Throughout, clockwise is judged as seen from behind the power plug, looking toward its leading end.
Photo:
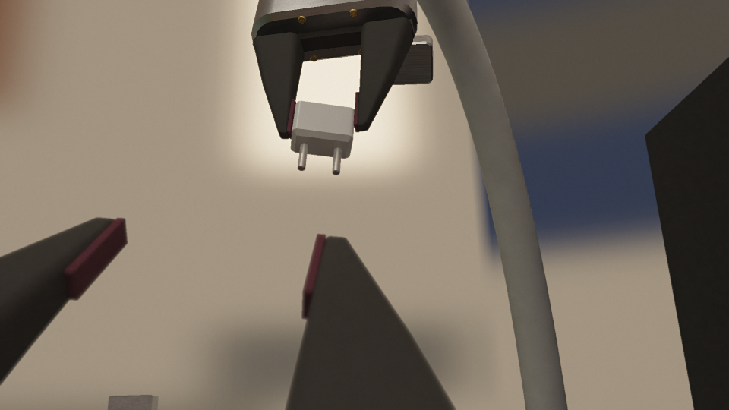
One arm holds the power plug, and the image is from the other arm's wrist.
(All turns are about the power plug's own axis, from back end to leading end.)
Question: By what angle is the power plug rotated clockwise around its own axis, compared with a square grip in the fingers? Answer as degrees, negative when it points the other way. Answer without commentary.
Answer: -19
